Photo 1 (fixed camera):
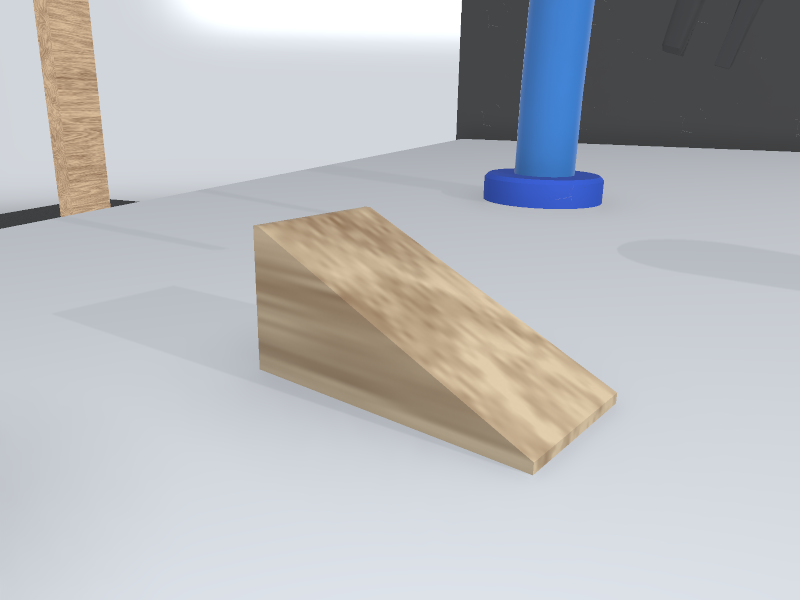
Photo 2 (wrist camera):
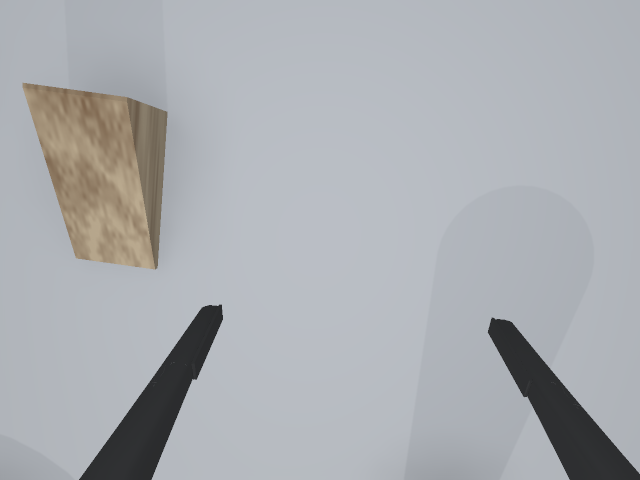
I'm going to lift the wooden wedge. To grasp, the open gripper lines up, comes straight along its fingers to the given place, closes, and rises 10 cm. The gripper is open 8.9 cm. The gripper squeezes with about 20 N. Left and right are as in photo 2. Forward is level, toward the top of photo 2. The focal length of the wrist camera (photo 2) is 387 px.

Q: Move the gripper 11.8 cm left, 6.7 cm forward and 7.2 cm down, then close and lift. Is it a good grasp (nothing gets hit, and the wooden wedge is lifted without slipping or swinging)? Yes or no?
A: Yes

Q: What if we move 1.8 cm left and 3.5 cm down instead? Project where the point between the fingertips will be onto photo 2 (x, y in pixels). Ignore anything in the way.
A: (308, 287)

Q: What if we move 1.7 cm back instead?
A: (354, 365)

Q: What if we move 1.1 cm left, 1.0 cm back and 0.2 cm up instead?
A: (321, 347)

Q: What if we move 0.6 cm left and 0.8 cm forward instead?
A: (337, 294)
